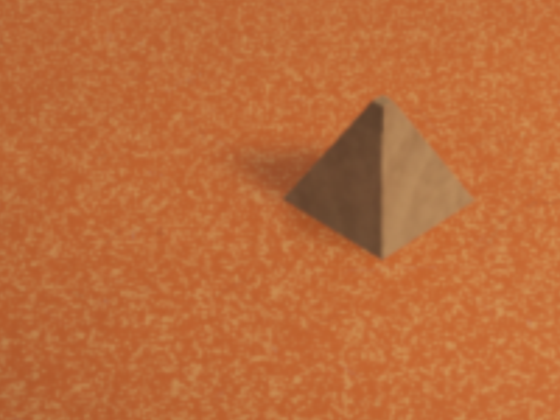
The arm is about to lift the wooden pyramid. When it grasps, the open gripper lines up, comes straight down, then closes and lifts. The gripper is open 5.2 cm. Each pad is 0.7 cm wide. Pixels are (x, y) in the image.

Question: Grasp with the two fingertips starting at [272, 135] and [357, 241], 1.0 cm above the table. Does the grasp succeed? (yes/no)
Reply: no
